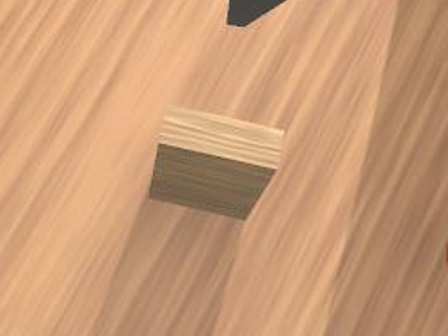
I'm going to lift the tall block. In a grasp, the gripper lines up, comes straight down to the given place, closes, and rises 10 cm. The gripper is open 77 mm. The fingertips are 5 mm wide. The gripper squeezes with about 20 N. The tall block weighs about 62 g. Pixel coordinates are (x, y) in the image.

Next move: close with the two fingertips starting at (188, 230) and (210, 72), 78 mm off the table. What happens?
It's held firmly, and lifts cleanly.
